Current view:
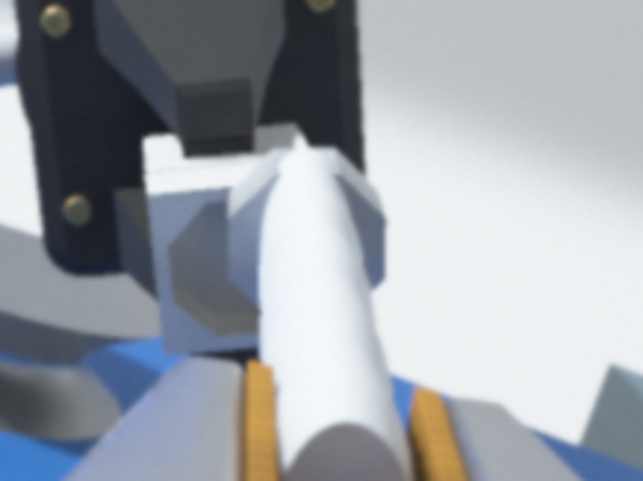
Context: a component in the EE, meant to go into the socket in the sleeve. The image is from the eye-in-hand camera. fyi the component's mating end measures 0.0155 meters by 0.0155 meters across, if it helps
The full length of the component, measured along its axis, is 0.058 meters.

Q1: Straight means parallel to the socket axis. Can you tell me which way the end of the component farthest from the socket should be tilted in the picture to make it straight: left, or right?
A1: Right
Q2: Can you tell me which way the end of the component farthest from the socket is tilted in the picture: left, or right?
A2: Left
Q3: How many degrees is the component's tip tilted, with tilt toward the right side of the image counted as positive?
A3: 5.6°
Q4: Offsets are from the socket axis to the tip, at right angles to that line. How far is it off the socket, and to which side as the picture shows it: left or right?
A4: 8.1 mm to the right
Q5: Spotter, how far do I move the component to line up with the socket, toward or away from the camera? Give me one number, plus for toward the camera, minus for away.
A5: -5.9 mm
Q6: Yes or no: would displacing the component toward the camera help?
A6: No
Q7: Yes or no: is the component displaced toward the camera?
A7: Yes
